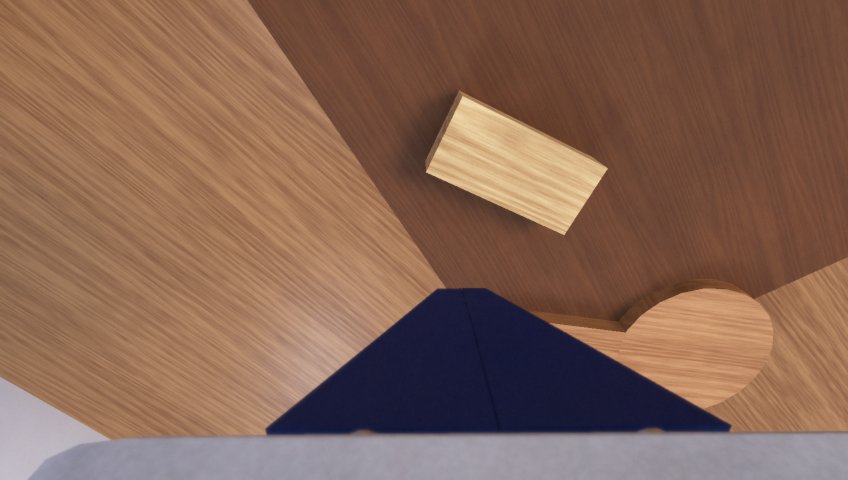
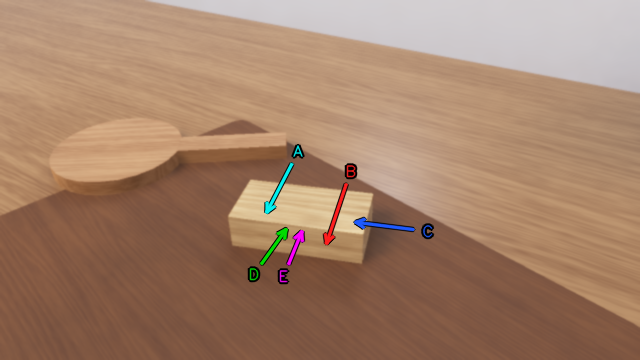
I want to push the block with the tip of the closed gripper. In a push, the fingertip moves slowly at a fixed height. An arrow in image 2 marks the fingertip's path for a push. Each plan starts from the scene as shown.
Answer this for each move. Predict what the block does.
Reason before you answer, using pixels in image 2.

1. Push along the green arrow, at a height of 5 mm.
Center of mass: [303, 219]
Path: [261, 263] to [286, 229]
Looking along the push, its line passes 12 mm left of the center of mass.
Pushing on the left turns it clockwise.
Answer: It slides, and turns clockwise by about 20° (seen from above).

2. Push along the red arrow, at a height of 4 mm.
Center of mass: [303, 219]
Path: [346, 184] to [326, 243]
Looking along the push, its line passes 21 mm left of the center of mass.
Pushing on the left turns it clockwise.
Answer: It slides, and turns clockwise by about 45° (seen from above).
